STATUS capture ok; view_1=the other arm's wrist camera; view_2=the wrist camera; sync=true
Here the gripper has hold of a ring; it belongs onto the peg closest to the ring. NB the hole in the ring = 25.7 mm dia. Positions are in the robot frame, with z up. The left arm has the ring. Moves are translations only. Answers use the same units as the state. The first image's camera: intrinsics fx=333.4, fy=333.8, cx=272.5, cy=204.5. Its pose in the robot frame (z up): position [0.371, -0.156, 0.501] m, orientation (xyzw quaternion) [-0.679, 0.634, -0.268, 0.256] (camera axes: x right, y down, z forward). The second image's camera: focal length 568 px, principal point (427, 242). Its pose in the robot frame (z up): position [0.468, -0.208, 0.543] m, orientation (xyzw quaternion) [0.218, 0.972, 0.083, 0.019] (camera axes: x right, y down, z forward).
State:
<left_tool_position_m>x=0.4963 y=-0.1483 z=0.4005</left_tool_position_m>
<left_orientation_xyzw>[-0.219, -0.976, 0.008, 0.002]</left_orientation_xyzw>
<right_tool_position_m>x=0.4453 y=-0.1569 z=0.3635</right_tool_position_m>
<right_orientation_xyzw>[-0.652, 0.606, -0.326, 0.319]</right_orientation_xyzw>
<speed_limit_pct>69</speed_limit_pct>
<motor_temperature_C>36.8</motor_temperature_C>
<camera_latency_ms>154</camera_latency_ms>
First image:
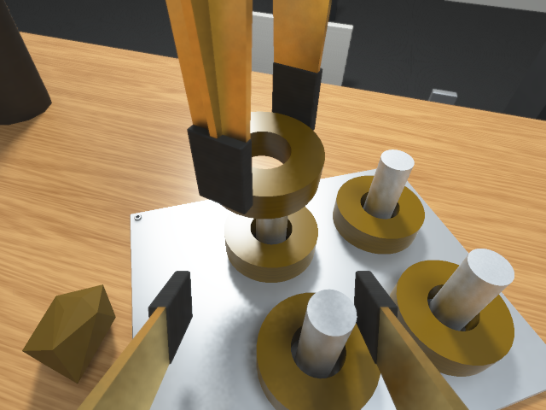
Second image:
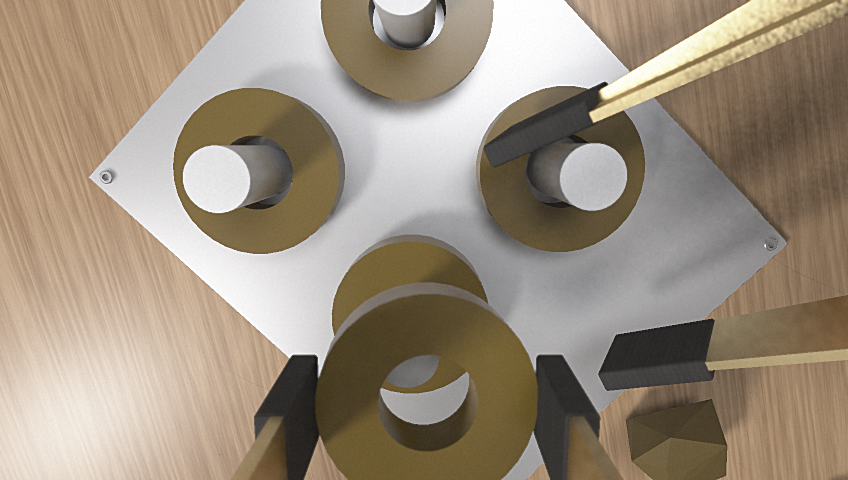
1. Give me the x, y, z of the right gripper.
x=0.4453 y=-0.1569 z=0.3635
